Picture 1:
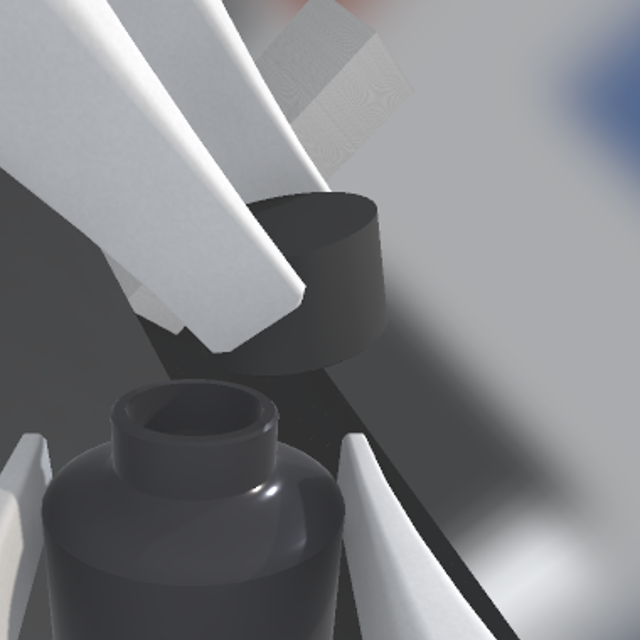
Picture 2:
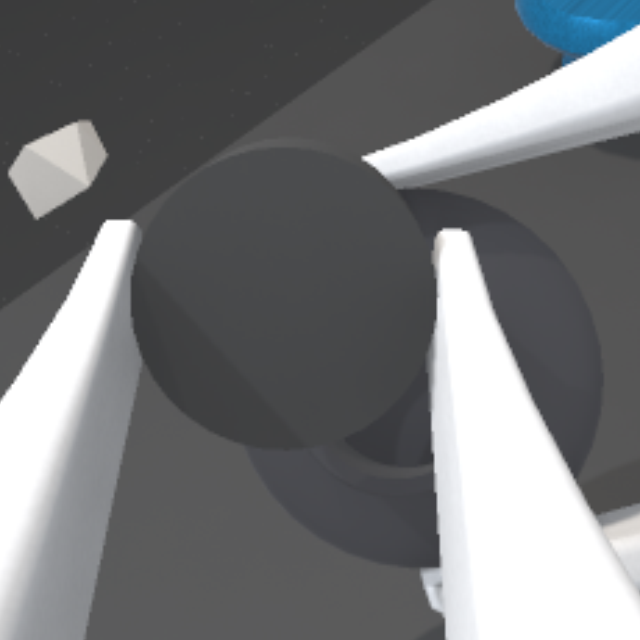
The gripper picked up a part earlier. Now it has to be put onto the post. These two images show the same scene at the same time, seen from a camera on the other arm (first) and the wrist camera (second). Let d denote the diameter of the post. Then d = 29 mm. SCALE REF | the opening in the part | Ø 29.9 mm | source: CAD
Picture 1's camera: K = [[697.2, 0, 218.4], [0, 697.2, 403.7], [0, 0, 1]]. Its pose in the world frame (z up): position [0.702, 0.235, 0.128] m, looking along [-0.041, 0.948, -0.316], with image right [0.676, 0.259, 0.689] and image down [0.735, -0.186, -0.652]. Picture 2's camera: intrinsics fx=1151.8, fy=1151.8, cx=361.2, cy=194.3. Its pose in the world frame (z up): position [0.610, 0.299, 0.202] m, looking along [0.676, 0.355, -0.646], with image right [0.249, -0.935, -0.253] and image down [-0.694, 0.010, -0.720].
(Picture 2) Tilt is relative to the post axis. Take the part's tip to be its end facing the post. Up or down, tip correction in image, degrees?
Down 10°
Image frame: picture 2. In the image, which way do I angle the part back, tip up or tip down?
Tip down
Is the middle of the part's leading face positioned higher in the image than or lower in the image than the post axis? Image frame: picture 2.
higher
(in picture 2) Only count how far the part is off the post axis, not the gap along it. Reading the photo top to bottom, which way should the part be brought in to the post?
Toward the bottom
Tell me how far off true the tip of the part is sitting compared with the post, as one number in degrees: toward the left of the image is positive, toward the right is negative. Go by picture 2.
11°
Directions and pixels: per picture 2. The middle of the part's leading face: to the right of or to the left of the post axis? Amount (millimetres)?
left, 10.8 mm
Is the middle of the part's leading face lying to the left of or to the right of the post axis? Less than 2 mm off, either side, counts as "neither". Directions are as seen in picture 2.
left
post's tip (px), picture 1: (194, 407)
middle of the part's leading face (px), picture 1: (293, 330)
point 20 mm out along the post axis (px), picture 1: (195, 293)
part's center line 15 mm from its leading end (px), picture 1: (279, 248)
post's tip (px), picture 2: (393, 385)
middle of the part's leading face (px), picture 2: (291, 270)
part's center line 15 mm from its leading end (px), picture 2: (286, 293)
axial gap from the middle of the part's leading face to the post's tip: 12.1 mm
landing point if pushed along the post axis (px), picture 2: (312, 271)
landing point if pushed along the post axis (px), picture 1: (289, 394)
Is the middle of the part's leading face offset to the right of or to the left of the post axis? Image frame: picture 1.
right
